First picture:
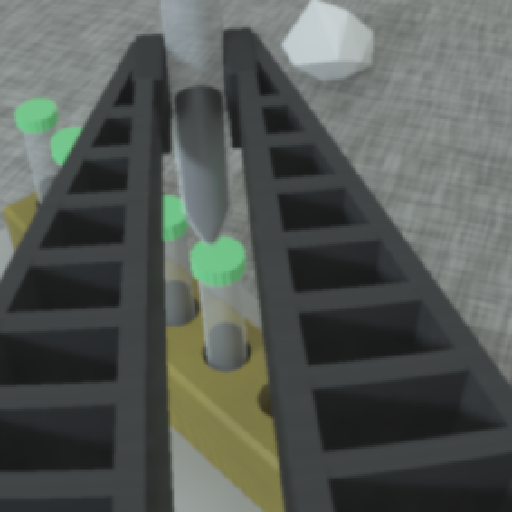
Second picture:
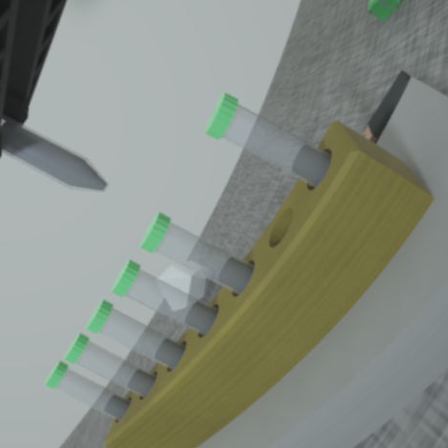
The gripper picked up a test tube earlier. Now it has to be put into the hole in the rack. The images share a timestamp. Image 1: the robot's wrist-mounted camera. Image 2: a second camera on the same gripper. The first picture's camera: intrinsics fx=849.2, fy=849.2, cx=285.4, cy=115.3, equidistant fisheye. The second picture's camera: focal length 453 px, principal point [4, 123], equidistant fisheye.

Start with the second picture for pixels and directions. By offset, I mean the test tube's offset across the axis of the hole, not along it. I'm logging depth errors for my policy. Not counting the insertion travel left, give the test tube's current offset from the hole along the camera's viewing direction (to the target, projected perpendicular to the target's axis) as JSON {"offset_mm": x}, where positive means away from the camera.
{"offset_mm": -6.0}
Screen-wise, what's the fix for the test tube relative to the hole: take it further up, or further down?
Take it further up on the screen.
